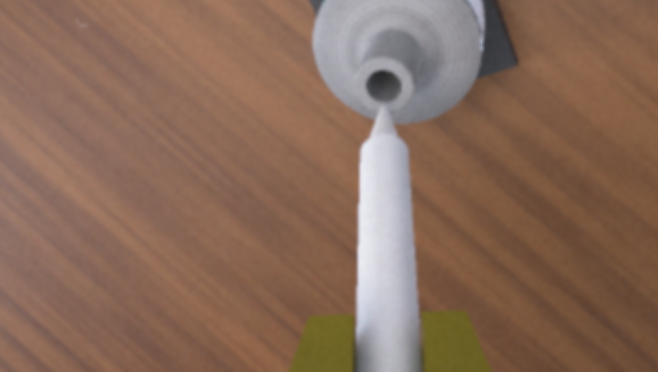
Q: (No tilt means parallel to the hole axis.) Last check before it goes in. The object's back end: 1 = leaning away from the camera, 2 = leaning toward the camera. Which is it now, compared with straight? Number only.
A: 1

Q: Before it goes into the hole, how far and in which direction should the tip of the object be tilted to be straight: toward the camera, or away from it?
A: 2° away from the camera

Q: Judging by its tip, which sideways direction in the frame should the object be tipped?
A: Right

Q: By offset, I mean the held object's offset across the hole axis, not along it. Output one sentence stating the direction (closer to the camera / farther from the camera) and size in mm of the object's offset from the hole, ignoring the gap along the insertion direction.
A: The object is 4.4 mm farther from the camera.

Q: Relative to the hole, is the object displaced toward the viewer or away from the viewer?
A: Away from the viewer

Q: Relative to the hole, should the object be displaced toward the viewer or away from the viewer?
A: Toward the viewer

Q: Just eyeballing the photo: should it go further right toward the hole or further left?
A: It should go further left.

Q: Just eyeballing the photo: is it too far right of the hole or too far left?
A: It's too far right.
